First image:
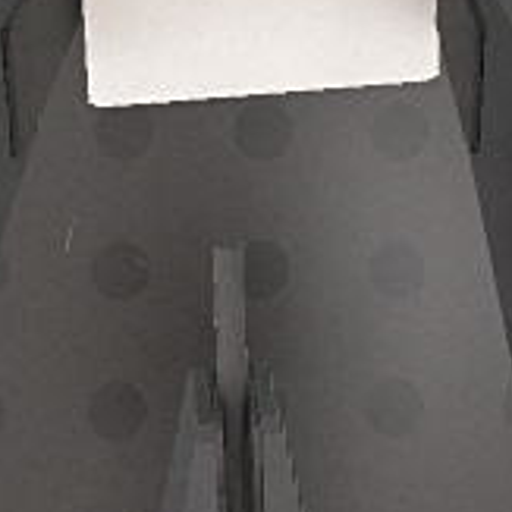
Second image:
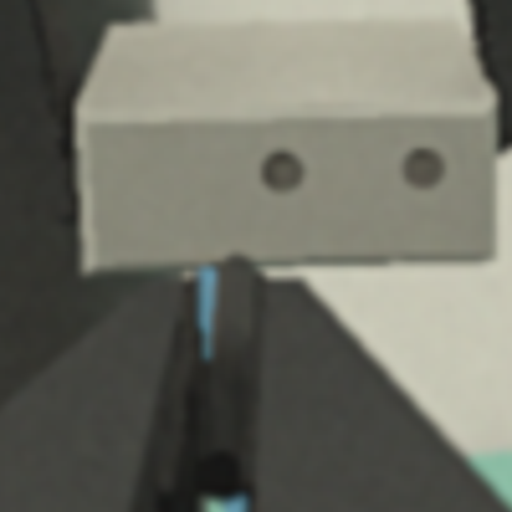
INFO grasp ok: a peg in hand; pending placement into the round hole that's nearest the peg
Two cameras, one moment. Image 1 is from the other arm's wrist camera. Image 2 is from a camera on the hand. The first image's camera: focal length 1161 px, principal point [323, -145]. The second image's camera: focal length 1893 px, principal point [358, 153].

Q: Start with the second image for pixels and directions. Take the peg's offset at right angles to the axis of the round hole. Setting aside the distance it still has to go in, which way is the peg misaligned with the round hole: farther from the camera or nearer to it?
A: Farther

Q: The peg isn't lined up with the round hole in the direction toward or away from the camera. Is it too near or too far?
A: Too far

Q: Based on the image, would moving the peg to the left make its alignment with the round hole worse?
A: Yes

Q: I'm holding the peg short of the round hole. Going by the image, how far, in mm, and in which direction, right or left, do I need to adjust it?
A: 4.2 mm, right
